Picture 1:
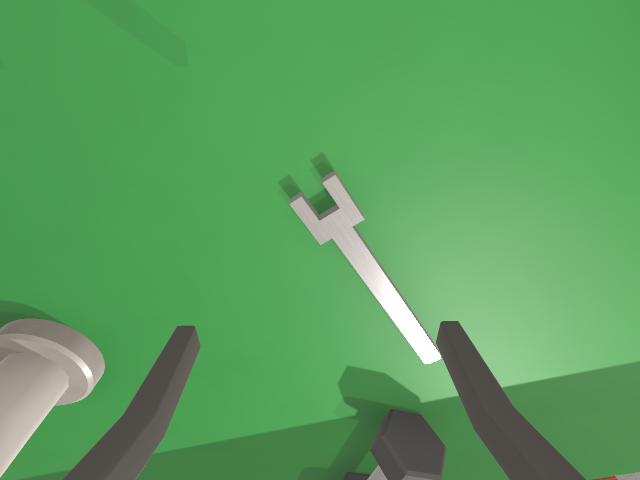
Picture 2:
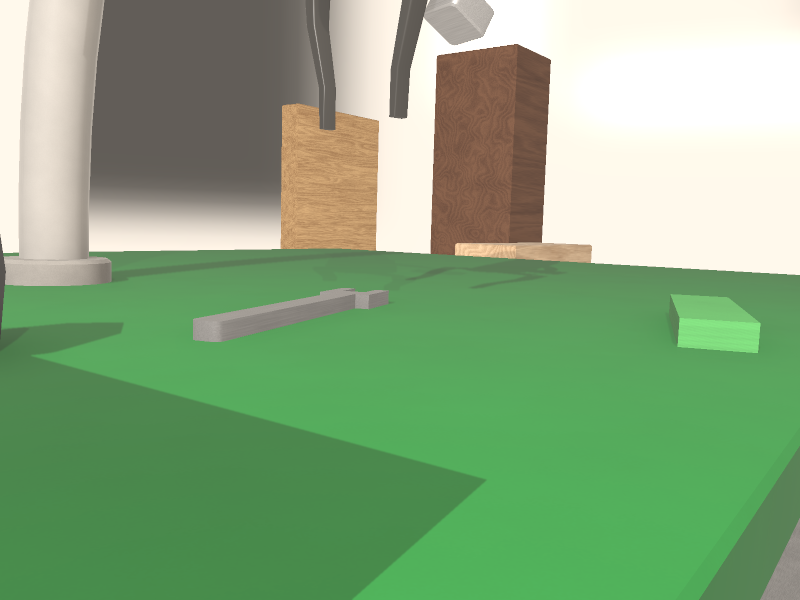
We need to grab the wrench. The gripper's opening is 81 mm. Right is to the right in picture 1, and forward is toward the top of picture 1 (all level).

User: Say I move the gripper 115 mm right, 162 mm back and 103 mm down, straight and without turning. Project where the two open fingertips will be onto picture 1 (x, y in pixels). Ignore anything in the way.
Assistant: [402, 381] and [494, 380]

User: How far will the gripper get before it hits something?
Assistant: All the way

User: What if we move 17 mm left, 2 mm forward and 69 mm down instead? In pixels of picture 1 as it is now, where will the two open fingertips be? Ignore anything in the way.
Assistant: [207, 235] and [361, 233]

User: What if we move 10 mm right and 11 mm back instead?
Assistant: [232, 359] and [460, 355]
